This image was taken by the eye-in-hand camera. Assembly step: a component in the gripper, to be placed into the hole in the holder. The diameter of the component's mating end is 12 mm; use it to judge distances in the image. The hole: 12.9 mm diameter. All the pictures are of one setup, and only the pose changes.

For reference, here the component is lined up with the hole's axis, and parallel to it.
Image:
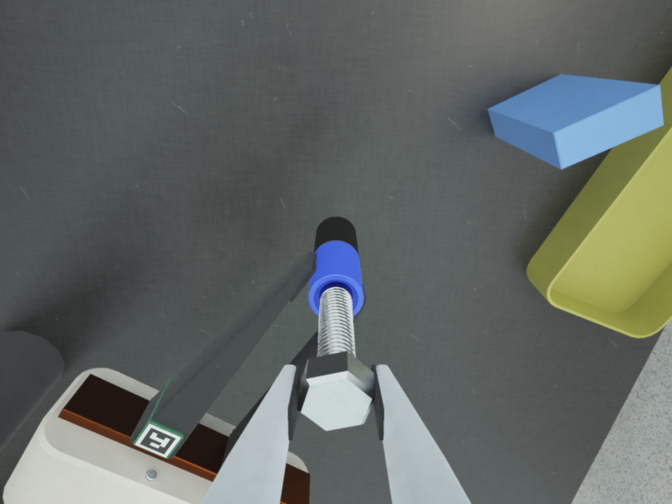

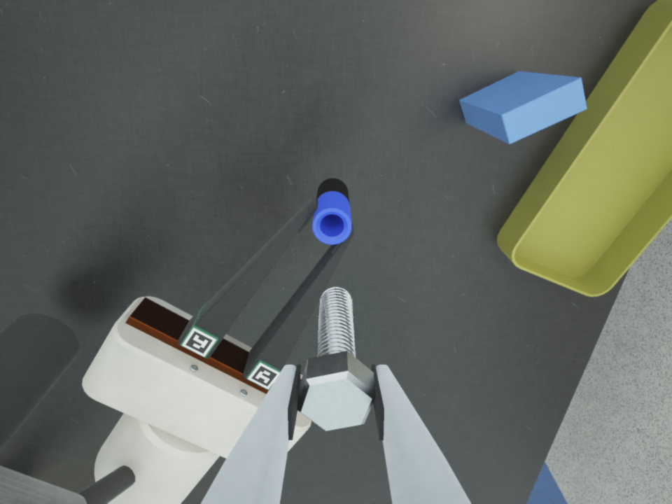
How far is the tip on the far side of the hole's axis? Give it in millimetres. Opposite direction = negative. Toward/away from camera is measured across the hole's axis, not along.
2.2

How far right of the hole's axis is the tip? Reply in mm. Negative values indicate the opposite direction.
2.2
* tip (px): [336, 299]

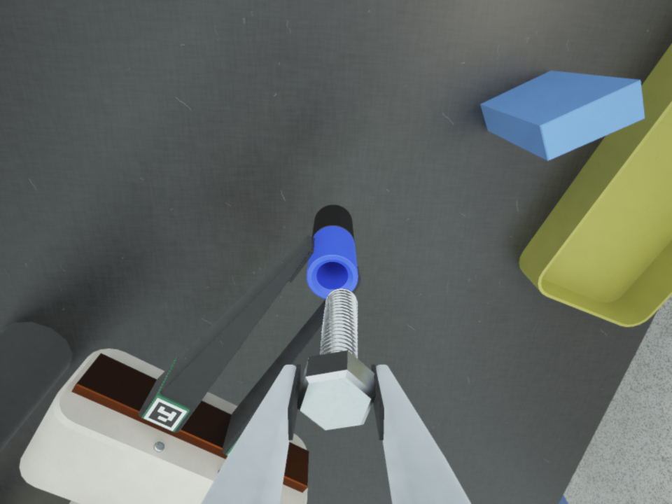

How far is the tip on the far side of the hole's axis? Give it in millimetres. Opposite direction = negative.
2.4

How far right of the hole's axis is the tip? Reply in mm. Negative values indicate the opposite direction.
3.6
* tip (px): [341, 301]

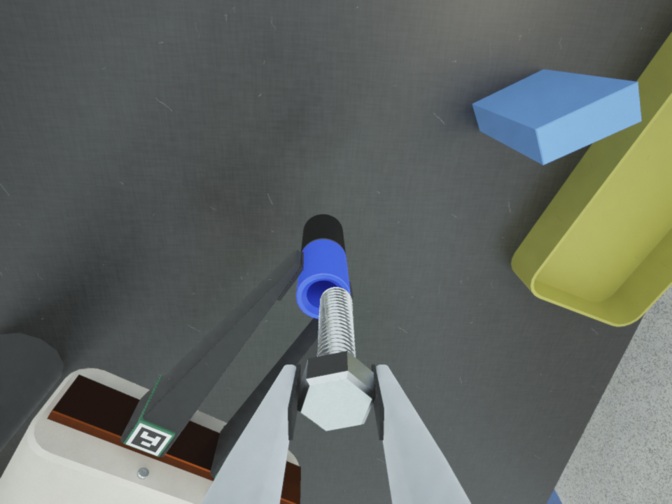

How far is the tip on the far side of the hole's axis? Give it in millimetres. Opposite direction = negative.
-0.7

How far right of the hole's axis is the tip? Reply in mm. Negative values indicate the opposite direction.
4.7
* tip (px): [336, 299]

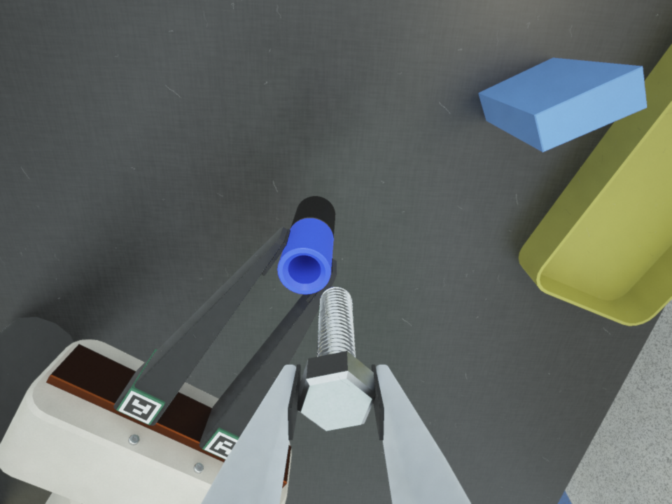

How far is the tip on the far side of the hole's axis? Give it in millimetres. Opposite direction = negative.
4.7

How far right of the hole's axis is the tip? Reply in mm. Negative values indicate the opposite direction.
13.3
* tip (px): [336, 299]

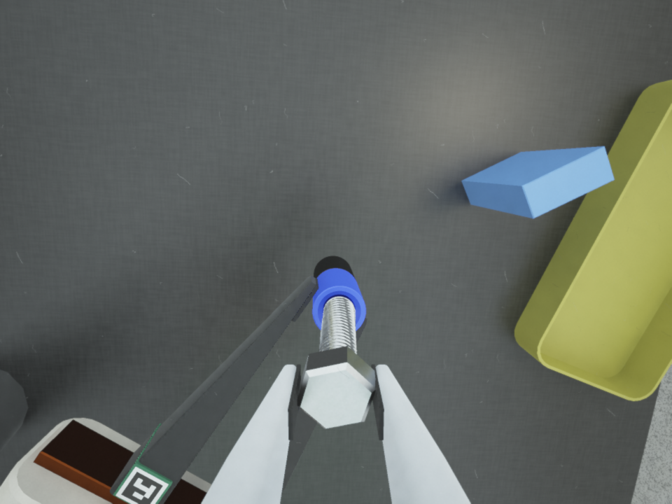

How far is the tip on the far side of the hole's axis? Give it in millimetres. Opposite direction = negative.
-1.8
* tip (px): [339, 310]

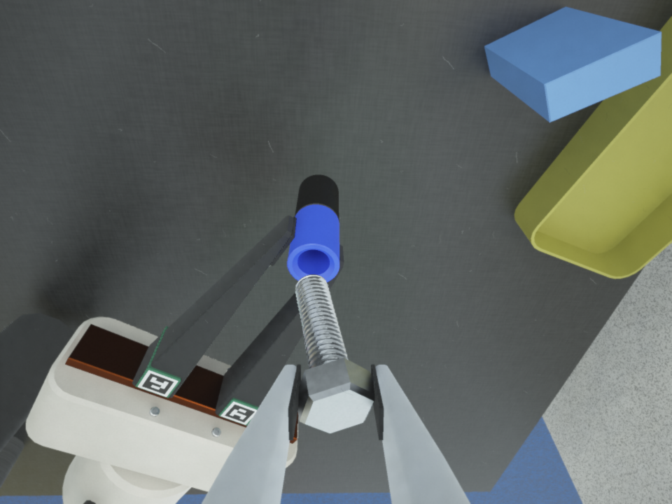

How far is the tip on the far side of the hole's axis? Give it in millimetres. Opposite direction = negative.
-2.0

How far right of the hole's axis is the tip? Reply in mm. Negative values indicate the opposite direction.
-0.2
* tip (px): [311, 286]

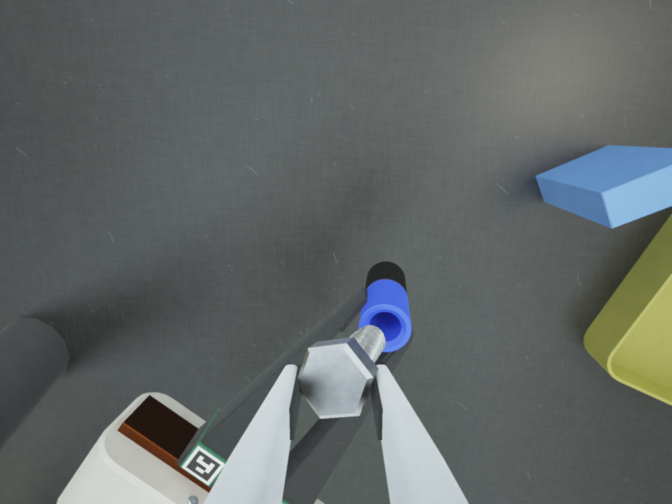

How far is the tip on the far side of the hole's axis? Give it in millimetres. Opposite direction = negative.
1.9

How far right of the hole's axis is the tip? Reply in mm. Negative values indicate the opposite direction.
-5.3
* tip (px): [370, 340]
